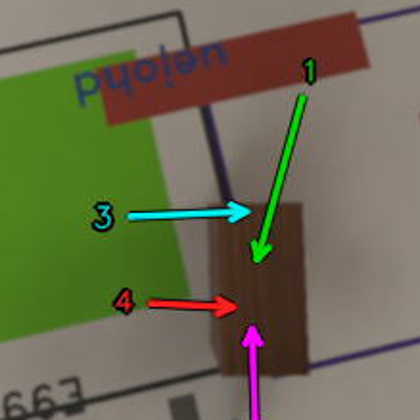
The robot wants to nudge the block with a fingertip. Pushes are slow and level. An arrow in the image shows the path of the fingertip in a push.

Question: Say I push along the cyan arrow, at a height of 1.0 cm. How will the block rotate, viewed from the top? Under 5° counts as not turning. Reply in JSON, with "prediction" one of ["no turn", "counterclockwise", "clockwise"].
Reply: {"prediction": "clockwise"}
